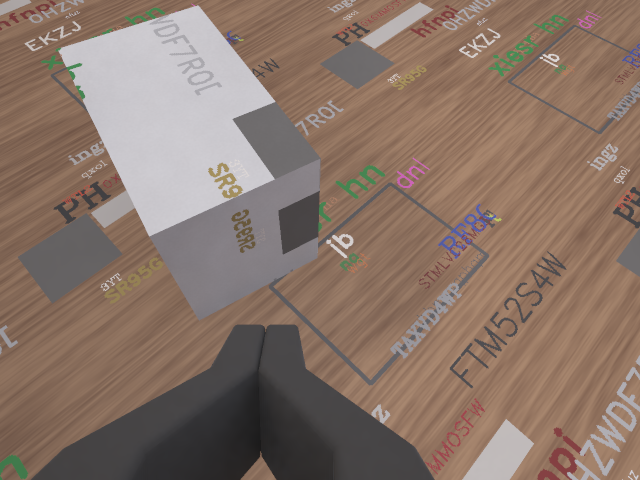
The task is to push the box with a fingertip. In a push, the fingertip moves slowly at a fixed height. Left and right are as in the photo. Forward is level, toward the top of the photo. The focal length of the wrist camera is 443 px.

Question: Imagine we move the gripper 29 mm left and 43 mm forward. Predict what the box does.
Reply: It slides, and turns clockwise by about 10° (seen from above).

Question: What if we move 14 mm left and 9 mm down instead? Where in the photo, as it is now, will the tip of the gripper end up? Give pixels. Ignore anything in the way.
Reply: [216, 377]

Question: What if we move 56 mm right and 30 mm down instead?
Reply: [466, 395]

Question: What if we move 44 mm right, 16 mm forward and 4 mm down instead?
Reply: [439, 310]
